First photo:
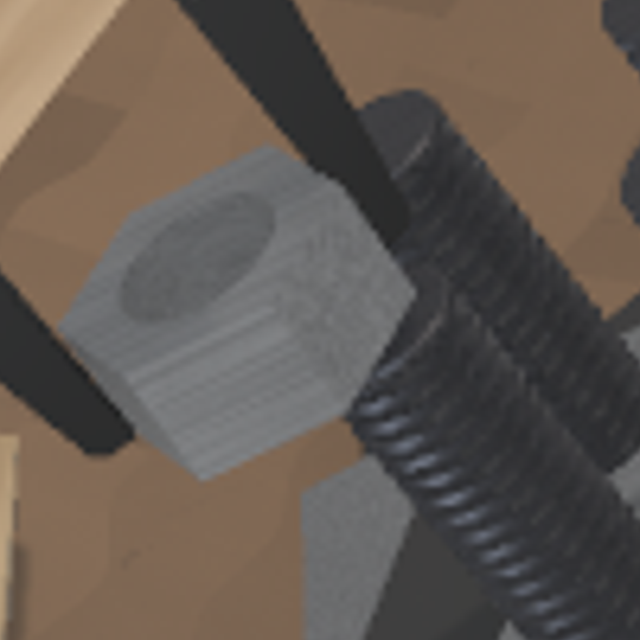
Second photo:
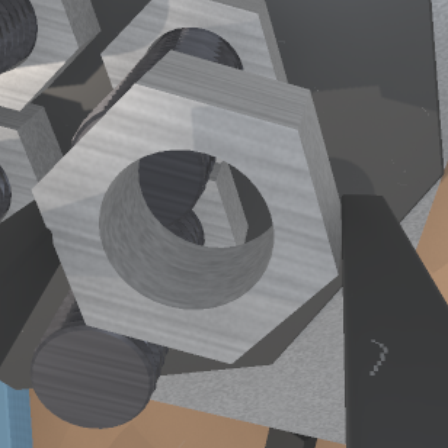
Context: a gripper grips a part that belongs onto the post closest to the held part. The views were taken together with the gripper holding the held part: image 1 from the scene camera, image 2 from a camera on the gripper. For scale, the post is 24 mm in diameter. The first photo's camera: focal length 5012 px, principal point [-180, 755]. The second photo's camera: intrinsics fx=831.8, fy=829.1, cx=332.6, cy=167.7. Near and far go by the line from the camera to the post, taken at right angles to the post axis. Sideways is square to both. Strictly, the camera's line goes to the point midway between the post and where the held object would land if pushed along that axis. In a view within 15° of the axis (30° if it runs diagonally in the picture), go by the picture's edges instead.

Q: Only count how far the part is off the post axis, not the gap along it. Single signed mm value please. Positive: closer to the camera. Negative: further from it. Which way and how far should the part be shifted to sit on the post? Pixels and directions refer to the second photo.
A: -6.9
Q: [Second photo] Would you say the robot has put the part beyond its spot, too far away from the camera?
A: No
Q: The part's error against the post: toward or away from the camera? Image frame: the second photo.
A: Toward
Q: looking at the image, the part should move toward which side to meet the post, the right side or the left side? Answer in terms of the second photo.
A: the left side
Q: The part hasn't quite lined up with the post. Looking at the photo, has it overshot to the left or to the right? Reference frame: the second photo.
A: It has overshot to the right.
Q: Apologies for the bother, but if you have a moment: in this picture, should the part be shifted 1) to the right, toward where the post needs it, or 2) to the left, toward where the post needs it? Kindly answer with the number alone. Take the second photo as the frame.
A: 2
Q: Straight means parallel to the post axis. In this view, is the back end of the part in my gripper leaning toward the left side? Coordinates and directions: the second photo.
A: Yes
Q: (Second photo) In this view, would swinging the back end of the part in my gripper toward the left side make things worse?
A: Yes
